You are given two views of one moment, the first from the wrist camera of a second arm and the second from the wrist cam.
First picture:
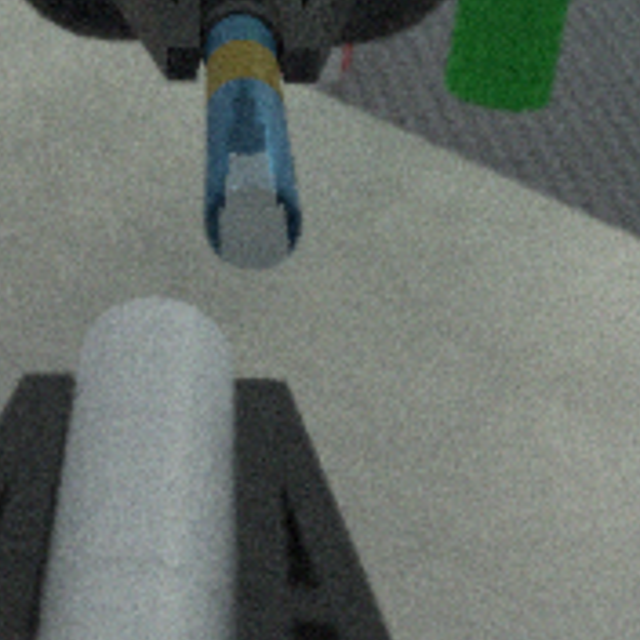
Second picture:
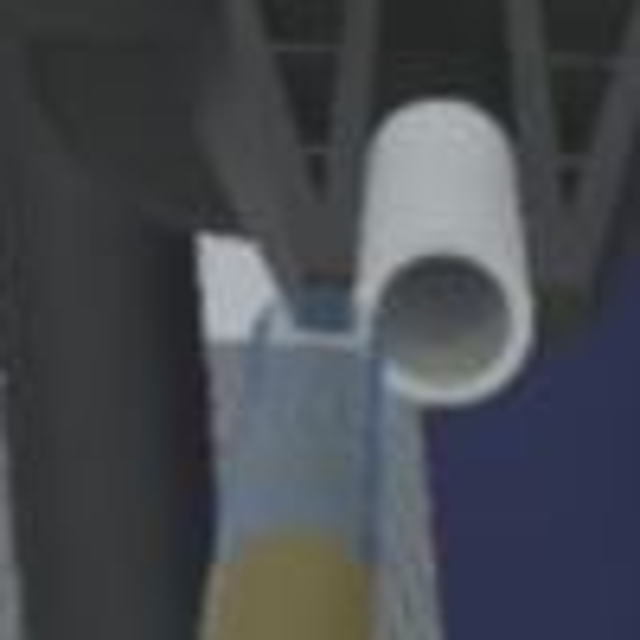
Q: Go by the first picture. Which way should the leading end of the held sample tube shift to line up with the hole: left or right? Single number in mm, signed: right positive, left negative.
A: -7.4
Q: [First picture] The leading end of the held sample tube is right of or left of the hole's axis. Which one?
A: right
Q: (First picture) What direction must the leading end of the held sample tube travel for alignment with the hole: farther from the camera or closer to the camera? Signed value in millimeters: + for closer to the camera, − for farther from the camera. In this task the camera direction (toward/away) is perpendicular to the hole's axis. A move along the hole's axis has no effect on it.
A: -3.1
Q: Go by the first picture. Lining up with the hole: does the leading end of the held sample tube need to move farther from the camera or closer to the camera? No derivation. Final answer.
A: farther
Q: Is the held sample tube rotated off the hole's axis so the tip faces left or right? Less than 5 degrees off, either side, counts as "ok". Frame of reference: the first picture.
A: ok
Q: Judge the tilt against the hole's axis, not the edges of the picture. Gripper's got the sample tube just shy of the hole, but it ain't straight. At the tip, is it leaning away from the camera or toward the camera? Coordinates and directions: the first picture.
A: Toward
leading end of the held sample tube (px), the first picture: (253, 228)
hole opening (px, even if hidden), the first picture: (156, 365)
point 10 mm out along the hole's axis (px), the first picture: (160, 305)
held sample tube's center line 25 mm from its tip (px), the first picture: (247, 144)
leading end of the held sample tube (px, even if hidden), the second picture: (317, 345)
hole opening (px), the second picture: (442, 319)
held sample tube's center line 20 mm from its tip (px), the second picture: (304, 479)
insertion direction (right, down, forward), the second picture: [0.15, -0.20, 0.97]
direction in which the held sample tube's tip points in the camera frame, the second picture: [0.15, -0.29, 0.95]
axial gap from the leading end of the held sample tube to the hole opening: 18.5 mm
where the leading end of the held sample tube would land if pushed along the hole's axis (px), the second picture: (327, 269)
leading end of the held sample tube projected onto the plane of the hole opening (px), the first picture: (258, 332)
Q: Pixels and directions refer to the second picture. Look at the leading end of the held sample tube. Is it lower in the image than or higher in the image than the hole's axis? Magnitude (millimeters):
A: 3.0 mm higher
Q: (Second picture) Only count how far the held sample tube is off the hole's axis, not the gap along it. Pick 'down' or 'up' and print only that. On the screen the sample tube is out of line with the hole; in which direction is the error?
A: up
